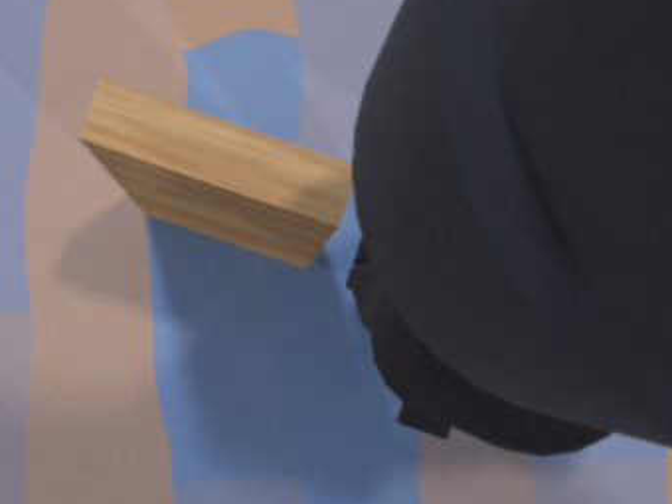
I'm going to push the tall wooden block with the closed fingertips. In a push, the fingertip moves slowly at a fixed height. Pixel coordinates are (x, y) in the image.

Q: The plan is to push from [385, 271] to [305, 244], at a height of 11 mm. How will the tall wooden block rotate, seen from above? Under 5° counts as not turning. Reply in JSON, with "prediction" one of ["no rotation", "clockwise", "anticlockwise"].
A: {"prediction": "no rotation"}
